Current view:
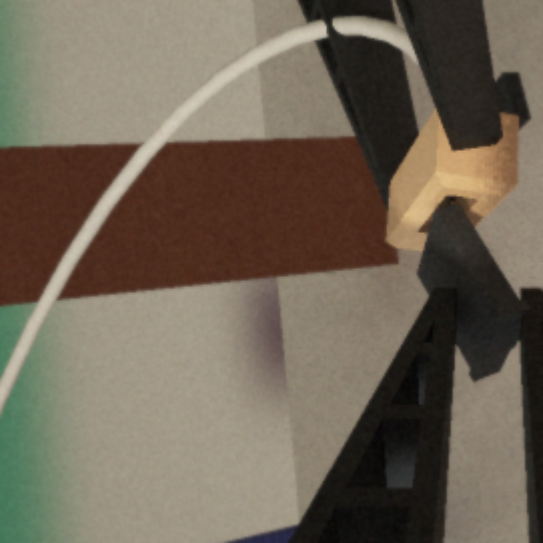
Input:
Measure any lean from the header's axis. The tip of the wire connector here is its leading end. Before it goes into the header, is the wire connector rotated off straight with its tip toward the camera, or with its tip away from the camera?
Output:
It's rotated with its tip away from the camera.

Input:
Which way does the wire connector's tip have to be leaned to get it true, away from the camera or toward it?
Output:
Toward

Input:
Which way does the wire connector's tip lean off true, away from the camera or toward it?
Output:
Away

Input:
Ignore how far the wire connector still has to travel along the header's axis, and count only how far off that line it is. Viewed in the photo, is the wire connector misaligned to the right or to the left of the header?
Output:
Left

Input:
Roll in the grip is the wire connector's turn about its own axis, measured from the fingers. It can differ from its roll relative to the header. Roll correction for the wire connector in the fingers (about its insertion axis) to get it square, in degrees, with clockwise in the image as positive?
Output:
-14°

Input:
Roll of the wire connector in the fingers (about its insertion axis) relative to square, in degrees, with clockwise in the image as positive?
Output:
14°

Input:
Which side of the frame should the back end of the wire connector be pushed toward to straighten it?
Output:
Left

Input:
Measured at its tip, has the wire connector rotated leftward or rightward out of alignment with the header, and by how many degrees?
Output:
Leftward, 29°

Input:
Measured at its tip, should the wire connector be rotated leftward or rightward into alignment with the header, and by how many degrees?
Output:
Rightward, 29°
